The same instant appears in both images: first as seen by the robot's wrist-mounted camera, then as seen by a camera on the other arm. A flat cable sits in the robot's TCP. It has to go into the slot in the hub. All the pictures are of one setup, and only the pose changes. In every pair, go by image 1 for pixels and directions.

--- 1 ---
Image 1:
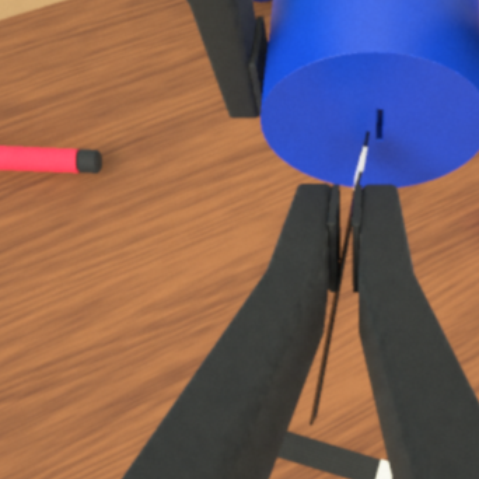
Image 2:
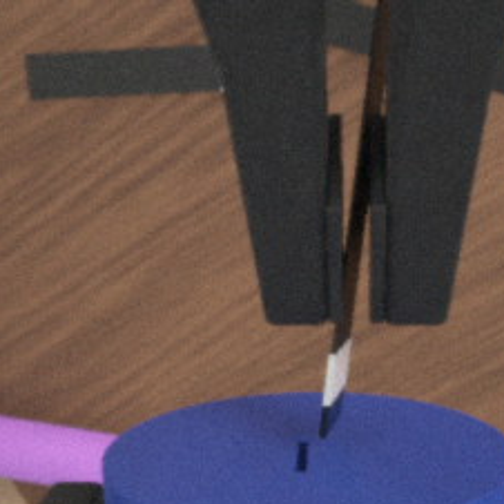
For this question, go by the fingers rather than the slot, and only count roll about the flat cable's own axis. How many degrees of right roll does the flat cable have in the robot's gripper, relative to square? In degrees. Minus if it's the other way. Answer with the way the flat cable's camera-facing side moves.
9.5
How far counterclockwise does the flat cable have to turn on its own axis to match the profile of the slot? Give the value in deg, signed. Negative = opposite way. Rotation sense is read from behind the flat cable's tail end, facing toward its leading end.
9.5
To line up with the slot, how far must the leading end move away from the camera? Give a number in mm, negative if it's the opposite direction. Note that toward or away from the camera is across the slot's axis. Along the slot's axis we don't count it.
-3.9
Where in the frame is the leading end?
(364, 144)

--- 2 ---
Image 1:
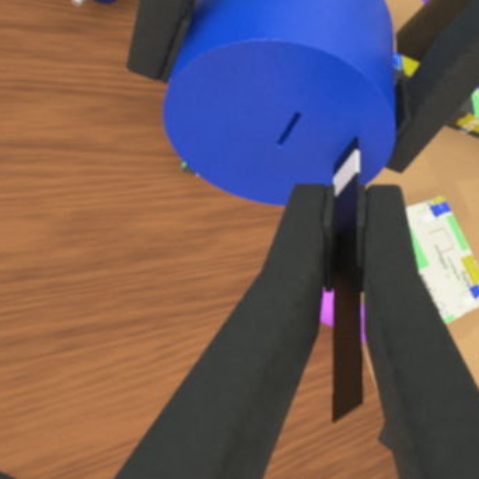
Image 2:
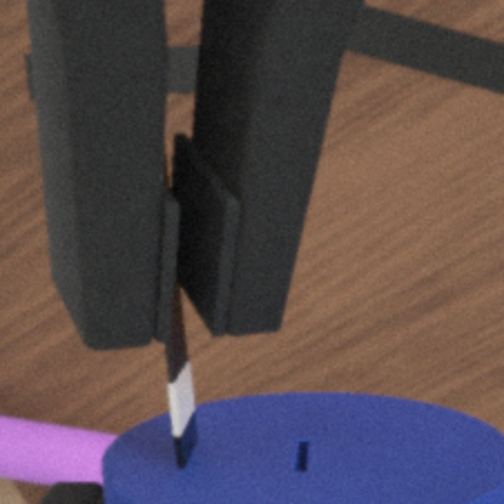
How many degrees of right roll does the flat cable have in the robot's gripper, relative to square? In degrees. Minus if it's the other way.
28.9
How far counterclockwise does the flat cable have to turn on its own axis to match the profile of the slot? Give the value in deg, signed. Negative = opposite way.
0.3
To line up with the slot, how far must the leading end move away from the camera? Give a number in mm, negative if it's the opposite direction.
-4.6
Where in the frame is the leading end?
(345, 151)

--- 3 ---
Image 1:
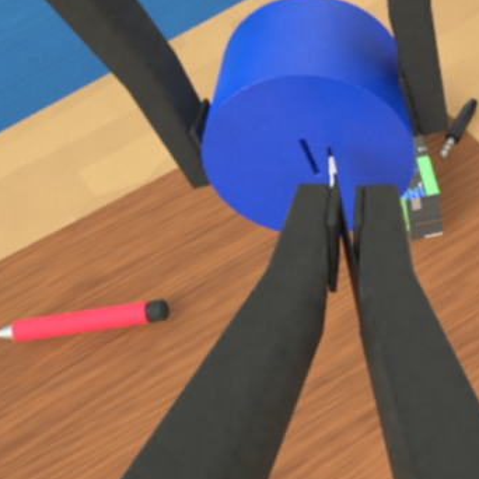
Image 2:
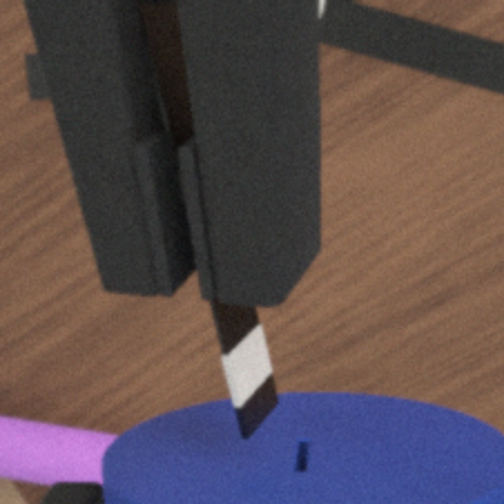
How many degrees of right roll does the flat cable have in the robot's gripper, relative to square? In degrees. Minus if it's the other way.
-0.9
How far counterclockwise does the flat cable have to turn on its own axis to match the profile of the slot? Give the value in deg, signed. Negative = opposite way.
16.0
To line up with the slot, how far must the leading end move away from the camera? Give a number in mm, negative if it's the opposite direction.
1.1
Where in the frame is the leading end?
(329, 167)

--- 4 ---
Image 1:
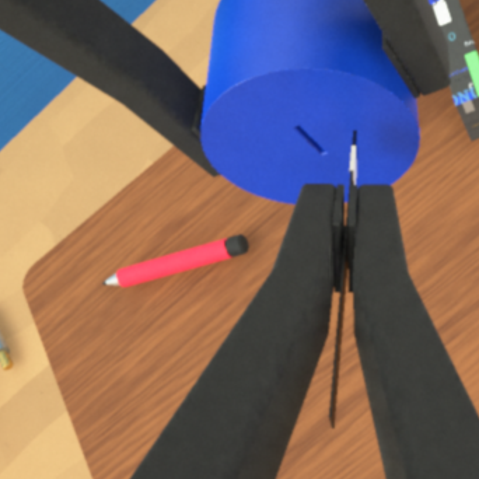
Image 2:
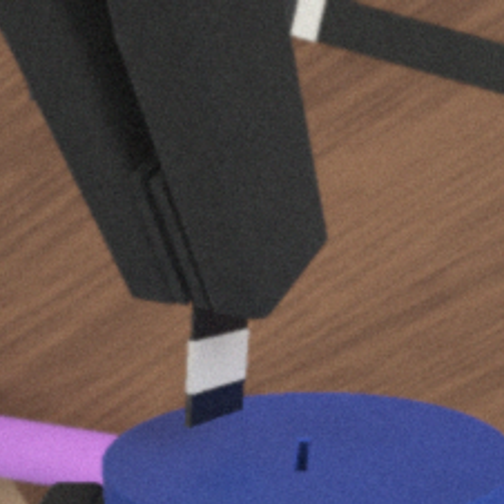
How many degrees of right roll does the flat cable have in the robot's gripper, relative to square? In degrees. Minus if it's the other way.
0.1
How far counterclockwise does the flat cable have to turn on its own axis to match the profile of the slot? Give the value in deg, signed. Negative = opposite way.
28.7
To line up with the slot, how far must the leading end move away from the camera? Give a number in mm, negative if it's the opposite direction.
3.6
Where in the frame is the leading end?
(355, 144)
